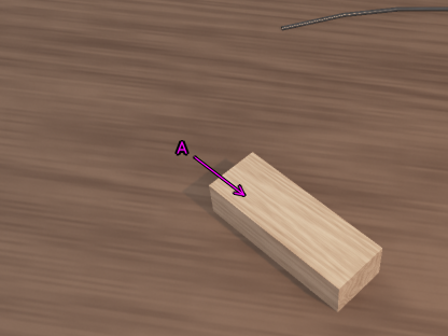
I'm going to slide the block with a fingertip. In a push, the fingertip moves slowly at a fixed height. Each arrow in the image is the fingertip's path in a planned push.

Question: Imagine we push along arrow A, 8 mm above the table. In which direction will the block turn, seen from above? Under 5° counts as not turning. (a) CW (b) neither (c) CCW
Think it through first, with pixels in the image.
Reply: The push goes from (194, 157) to (243, 194).
In the image, it goes mostly right.
The center of mass is at (293, 228).
The push's line passes through the center of mass.
Pushing right, through the center of mass, slides it with almost no turn.
Answer: b
